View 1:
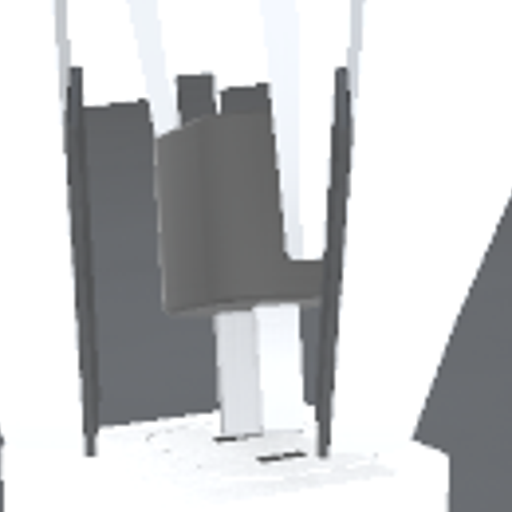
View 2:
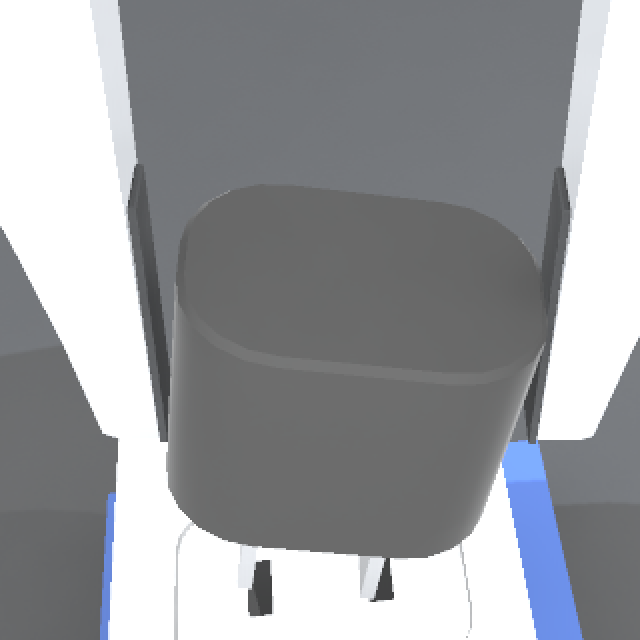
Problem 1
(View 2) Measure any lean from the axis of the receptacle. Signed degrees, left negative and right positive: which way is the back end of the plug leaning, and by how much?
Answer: +13°
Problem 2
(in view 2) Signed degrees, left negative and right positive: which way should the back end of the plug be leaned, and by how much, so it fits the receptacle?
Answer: -13°
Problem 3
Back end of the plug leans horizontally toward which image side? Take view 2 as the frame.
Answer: Right
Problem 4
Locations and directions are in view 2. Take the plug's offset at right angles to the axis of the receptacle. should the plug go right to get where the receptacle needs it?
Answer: yes
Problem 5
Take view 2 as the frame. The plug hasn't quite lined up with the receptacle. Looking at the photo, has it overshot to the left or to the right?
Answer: It has overshot to the left.
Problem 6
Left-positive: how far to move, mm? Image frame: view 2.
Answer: -1.1 mm
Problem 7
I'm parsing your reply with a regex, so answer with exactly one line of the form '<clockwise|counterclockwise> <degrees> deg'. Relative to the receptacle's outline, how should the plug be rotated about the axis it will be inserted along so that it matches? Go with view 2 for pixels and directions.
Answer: counterclockwise 4 deg
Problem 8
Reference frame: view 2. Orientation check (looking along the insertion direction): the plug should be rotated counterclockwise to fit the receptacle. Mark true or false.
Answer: True
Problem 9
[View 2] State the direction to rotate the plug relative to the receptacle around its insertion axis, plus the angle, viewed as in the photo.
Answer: counterclockwise, 4°
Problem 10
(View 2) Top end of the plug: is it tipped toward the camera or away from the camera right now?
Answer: toward
